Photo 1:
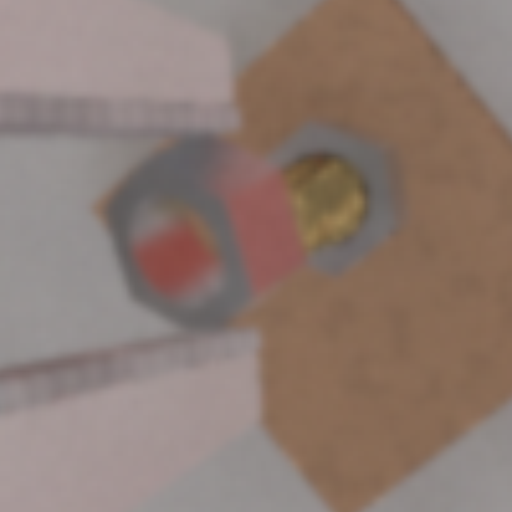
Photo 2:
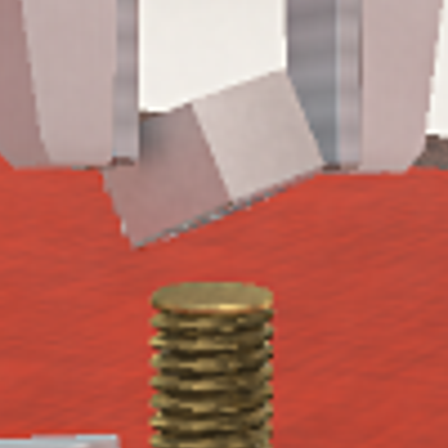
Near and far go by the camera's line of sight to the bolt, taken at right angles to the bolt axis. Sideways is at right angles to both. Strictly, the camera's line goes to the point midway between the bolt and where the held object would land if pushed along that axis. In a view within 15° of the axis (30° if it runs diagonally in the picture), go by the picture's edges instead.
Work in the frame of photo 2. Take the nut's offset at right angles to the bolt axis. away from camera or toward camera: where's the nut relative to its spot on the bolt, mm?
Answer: away from camera, 1.1 mm
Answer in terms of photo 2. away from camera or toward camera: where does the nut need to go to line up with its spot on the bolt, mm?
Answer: toward camera, 1.1 mm
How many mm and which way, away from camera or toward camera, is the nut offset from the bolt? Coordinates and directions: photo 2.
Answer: 1.1 mm away from the camera.
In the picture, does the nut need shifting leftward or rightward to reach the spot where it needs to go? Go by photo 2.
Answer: It needs shifting leftward.
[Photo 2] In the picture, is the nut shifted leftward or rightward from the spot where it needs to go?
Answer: It's shifted rightward.
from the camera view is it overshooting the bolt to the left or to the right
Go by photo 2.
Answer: to the right
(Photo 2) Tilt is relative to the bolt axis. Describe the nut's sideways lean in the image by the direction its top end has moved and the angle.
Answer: Left, 23.1°
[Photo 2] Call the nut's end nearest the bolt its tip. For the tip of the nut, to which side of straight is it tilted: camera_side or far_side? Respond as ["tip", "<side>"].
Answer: ["tip", "camera_side"]
